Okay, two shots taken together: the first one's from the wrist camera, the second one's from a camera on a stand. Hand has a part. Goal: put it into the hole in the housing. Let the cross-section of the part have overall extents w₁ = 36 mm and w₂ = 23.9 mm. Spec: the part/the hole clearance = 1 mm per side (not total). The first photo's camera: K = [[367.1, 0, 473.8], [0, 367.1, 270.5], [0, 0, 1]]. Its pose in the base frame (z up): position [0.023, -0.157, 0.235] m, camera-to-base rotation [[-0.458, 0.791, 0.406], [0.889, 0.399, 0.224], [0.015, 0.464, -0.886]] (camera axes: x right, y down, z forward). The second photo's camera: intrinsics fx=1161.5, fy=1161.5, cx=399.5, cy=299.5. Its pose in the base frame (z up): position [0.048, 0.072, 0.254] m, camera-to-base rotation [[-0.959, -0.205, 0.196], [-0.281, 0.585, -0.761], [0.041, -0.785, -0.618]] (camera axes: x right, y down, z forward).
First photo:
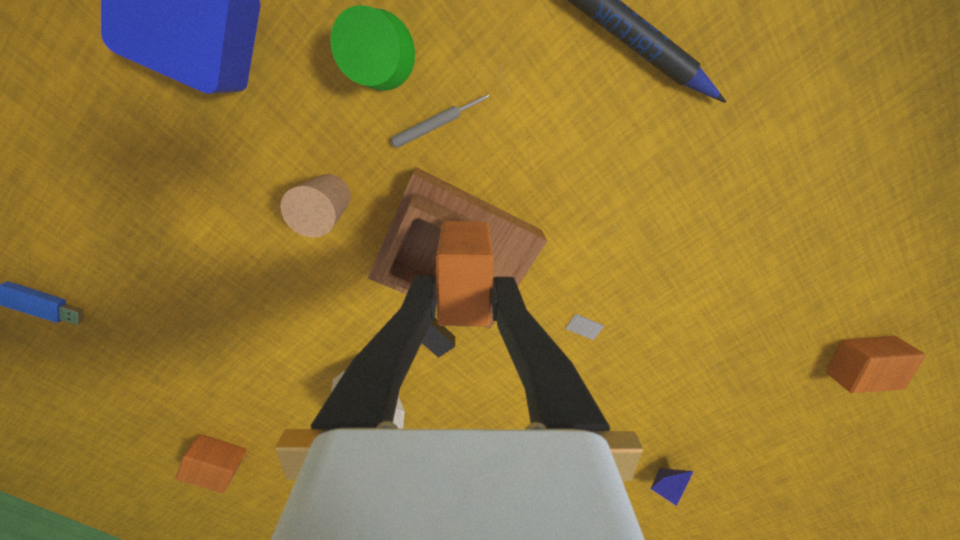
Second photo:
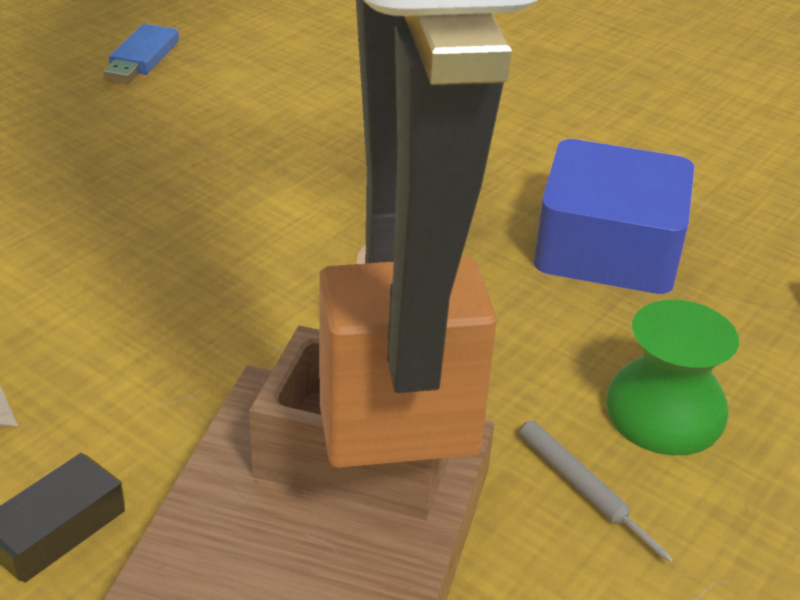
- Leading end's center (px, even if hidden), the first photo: (465, 252)
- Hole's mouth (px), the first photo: (422, 256)
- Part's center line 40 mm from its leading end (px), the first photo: (464, 291)
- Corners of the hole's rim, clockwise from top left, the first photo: (414, 217), (459, 238), (430, 292), (387, 274)
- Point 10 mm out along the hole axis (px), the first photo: (420, 264)
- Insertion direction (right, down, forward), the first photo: [-0.02, -0.46, 0.89]
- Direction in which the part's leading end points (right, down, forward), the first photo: [-0.02, -0.46, 0.89]
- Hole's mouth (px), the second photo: (361, 384)
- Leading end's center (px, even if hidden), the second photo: (398, 428)
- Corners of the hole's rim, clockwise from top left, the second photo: (308, 338), (445, 368), (418, 435), (273, 400)
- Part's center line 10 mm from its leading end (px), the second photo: (400, 398)
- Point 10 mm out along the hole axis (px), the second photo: (362, 355)
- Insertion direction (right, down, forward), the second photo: [-0.04, 0.78, 0.62]
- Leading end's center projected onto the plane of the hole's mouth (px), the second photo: (397, 447)
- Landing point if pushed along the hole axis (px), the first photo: (465, 247)
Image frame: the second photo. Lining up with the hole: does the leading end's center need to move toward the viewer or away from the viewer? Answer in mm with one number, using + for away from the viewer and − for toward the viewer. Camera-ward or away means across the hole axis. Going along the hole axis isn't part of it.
22
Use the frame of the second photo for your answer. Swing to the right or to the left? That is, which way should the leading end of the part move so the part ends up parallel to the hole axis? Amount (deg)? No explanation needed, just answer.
0 degrees
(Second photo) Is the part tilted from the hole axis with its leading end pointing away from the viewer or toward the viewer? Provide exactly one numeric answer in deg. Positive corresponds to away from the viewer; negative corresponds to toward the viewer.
0
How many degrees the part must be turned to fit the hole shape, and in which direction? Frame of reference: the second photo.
26° clockwise
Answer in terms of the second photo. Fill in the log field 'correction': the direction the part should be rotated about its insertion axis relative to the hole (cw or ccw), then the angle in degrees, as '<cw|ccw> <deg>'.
cw 26
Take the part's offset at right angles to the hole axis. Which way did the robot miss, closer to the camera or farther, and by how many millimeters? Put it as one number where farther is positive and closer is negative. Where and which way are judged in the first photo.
-9 mm
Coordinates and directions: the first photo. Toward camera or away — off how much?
9 mm toward the camera.
